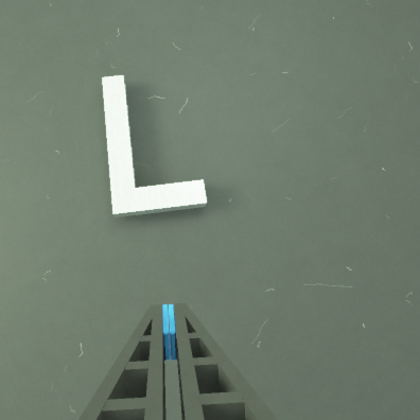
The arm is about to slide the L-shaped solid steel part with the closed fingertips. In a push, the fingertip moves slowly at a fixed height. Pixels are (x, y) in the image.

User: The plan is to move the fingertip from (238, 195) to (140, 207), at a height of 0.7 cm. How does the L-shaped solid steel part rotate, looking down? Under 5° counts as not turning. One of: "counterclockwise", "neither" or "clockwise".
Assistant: clockwise
